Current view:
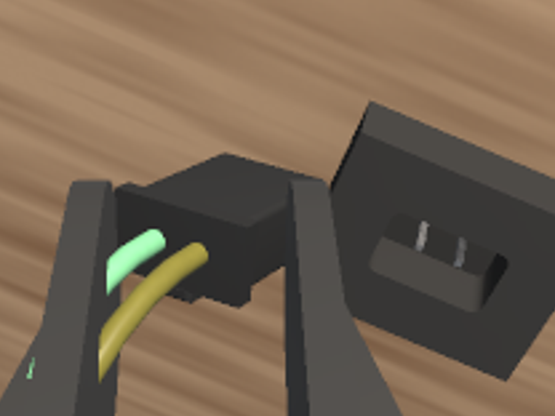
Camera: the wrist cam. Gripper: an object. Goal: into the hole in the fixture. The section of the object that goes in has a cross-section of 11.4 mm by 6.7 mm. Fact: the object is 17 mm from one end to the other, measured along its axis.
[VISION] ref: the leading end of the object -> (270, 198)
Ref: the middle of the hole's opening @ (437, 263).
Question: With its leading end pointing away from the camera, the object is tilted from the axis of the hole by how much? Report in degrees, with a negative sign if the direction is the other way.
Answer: +10
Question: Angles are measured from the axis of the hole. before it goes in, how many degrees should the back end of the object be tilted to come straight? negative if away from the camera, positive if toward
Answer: -10°
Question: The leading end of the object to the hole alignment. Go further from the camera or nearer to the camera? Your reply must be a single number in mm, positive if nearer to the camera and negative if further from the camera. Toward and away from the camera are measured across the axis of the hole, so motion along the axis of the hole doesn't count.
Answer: -4.2
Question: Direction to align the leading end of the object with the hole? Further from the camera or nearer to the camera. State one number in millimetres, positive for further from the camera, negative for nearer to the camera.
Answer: +4.2
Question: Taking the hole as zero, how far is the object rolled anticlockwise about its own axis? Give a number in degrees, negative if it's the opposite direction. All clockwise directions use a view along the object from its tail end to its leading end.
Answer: +18
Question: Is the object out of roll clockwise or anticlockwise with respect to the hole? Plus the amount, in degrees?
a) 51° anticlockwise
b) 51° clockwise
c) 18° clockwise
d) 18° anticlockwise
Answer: d
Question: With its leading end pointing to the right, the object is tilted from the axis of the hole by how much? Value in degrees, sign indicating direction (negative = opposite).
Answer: +19
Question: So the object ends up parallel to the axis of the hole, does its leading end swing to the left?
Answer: yes
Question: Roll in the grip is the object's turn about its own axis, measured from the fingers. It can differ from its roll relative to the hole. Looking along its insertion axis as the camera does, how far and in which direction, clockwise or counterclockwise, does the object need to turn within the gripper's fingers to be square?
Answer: It needs to turn 6° counterclockwise in the fingers.
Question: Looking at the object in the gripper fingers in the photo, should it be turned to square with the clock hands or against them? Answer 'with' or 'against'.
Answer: against
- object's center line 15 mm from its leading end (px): (185, 242)
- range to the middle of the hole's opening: 11.7 cm
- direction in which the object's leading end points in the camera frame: [0.50, -0.32, 0.80]
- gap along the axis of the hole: 2.8 mm
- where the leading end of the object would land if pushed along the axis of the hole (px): (276, 183)
